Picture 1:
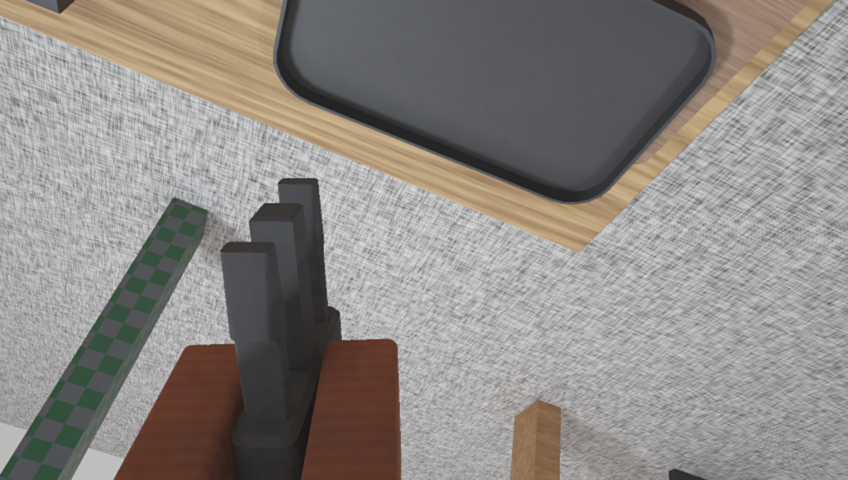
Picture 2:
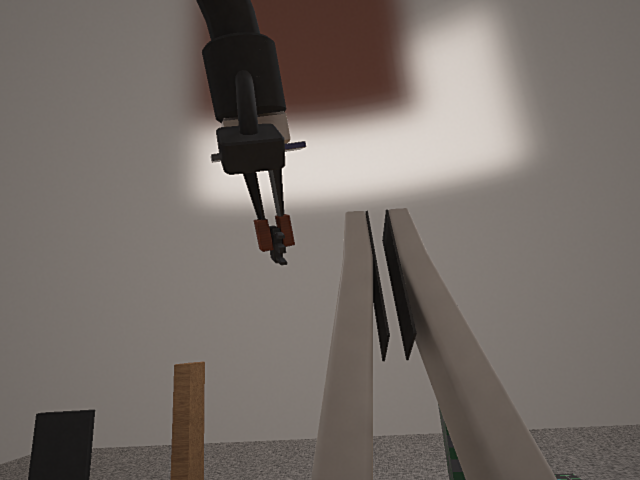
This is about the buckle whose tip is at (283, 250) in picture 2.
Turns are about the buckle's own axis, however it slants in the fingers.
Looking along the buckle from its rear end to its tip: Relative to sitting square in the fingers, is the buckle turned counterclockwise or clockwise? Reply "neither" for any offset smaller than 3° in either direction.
Counterclockwise

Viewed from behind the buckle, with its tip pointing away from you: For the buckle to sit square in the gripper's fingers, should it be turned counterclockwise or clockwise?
Clockwise
